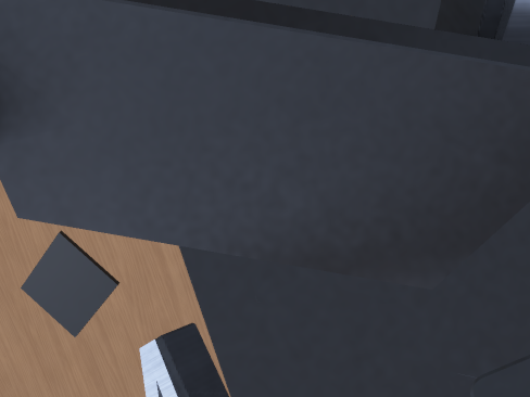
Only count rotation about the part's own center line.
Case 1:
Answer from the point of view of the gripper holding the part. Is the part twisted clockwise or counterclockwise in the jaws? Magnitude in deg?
Clockwise, 10°
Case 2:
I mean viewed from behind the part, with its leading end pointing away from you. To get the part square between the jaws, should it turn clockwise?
No
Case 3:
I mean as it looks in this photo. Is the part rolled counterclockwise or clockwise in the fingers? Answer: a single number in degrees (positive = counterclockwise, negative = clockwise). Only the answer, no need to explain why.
-10
